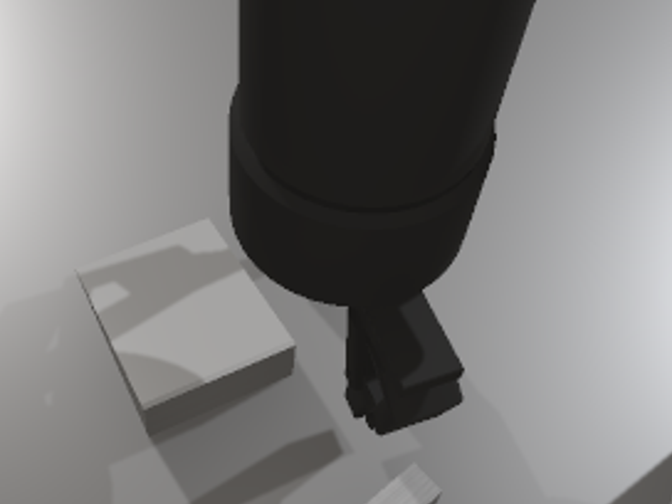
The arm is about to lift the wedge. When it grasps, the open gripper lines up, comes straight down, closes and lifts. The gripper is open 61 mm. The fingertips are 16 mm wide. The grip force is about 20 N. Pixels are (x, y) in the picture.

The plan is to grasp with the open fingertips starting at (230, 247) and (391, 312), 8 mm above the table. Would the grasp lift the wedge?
No.
